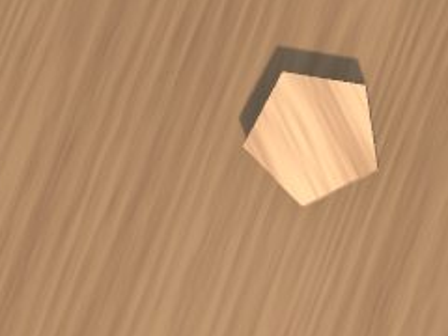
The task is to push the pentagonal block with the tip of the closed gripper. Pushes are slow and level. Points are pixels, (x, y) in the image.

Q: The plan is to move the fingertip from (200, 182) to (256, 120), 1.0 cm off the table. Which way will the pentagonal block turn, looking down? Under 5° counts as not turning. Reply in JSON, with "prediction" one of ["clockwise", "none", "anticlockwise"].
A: {"prediction": "clockwise"}
